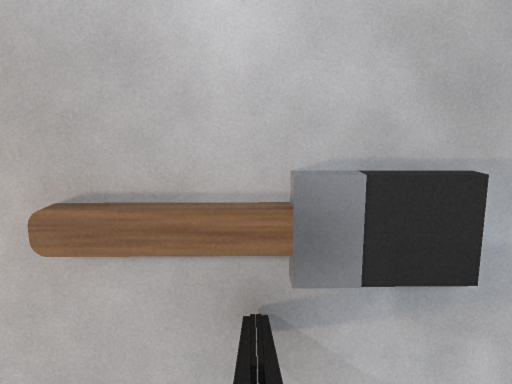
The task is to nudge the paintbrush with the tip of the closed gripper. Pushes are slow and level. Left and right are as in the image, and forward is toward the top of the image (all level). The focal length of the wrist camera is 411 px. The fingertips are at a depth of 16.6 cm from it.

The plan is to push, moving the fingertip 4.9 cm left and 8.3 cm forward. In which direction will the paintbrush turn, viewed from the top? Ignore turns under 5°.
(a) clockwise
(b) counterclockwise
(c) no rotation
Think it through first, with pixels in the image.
The push goes from [255, 326] to [121, 118].
In the image, it goes mostly up.
The center of mass is at [296, 228].
The push's line passes left of the center of mass.
Pushing up, left of the center of mass, turns it clockwise.
Answer: a

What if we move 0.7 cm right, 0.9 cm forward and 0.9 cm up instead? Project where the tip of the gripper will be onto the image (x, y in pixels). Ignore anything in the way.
[275, 315]

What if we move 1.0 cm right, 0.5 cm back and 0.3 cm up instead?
[281, 341]
